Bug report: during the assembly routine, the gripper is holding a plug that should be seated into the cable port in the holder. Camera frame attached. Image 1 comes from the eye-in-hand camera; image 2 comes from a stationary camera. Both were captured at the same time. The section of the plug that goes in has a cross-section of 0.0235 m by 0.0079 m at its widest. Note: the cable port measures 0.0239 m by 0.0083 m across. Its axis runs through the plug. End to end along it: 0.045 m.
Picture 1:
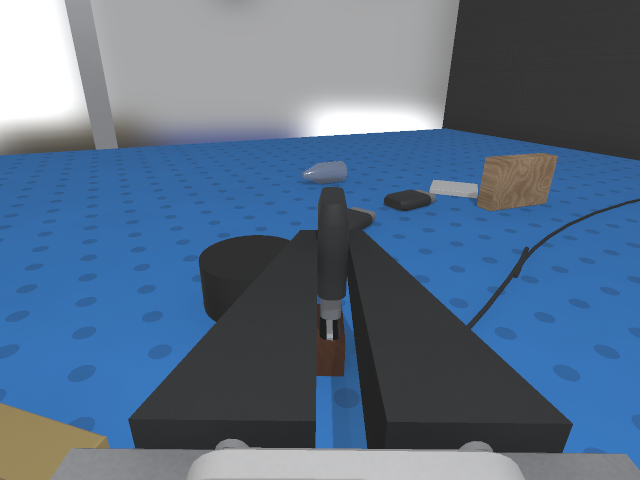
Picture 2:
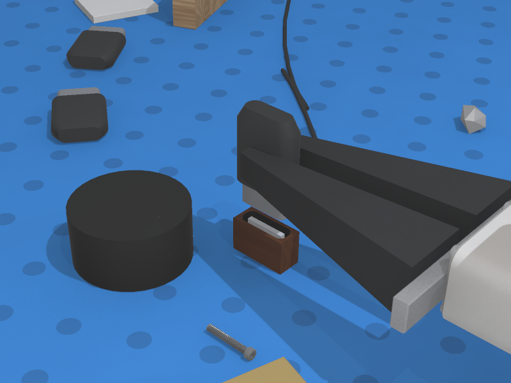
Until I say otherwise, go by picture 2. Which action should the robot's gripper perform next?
It's lined up and straight, so slide it straight in.
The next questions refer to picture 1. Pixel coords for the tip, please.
[330, 303]
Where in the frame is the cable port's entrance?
[329, 321]
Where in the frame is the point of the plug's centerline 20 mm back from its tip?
[331, 258]
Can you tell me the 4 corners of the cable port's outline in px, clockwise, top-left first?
[319, 305], [338, 306], [341, 340], [319, 340]
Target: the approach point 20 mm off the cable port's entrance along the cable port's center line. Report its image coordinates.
[330, 279]
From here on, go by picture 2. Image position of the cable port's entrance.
[266, 224]
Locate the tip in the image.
[266, 207]
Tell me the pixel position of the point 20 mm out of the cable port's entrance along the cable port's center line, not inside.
[266, 185]
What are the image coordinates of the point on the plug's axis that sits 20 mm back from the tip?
[267, 166]
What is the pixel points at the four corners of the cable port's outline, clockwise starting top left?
[238, 217], [251, 209], [293, 231], [280, 240]
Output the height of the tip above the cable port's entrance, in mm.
9
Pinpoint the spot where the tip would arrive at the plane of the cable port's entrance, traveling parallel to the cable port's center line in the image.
[266, 224]
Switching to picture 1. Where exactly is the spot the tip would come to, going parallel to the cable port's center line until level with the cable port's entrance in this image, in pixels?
[329, 321]
